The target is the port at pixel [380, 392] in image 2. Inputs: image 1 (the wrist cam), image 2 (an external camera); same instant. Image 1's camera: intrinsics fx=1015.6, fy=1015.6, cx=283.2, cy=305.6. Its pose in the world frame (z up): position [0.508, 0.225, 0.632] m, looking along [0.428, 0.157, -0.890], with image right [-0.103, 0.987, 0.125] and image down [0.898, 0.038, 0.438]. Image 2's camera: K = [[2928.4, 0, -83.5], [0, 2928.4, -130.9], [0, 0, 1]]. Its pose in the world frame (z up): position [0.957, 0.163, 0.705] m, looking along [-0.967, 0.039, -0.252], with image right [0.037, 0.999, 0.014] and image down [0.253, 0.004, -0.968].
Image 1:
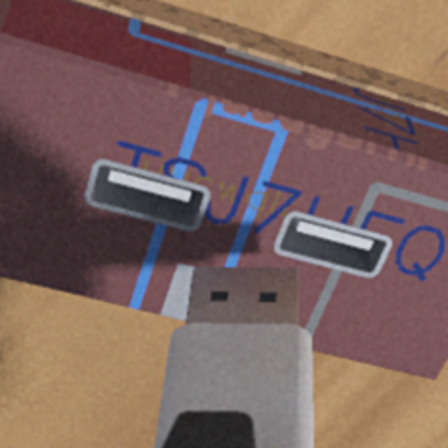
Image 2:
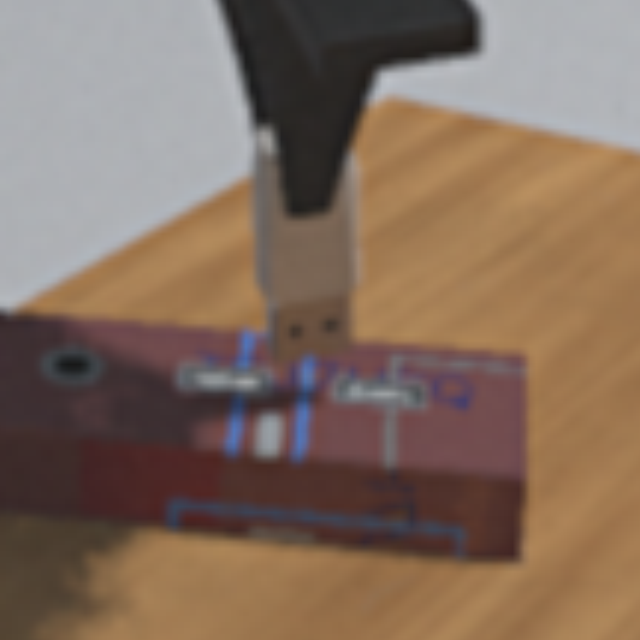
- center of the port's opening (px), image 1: x=333, y=245
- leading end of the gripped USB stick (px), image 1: x=246, y=281
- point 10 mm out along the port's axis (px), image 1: x=341, y=293
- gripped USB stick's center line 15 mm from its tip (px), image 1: x=240, y=369
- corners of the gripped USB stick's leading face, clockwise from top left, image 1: x=192, y=265, x=298, y=266, x=298, y=297, x=194, y=296
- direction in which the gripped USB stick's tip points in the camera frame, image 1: [0.01, -0.62, 0.78]
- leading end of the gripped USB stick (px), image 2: x=310, y=350
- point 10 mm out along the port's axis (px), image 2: x=383, y=337
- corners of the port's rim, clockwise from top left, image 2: x=338, y=379, x=423, y=386, x=422, y=406, x=337, y=399
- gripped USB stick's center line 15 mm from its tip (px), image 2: x=307, y=268
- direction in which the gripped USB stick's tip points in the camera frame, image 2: [0.09, 0.88, 0.46]
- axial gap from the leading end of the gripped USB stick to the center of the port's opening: 8 mm
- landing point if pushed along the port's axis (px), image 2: x=308, y=397
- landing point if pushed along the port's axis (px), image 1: x=243, y=241

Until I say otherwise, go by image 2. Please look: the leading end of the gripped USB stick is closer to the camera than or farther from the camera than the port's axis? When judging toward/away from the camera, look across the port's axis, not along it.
closer

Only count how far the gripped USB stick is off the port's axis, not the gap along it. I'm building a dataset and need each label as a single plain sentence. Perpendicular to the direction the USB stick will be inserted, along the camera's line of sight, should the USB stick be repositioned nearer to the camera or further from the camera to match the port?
It should be repositioned further from the camera.

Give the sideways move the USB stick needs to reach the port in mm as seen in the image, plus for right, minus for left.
+11 mm

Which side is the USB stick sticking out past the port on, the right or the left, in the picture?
left

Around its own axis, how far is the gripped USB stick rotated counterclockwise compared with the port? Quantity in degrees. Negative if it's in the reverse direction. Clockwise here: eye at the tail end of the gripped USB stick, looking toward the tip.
19

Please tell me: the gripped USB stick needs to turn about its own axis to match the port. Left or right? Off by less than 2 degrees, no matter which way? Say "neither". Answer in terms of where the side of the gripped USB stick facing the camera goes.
left

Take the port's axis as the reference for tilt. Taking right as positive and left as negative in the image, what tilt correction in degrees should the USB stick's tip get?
-3°

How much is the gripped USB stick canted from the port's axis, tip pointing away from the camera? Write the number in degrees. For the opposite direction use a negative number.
3

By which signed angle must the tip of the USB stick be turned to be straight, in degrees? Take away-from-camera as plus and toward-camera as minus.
-3°

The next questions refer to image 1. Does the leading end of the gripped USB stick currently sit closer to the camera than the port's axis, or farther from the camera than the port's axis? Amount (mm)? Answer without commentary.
2 mm closer

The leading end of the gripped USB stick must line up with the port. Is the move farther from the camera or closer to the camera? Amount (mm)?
2 mm farther
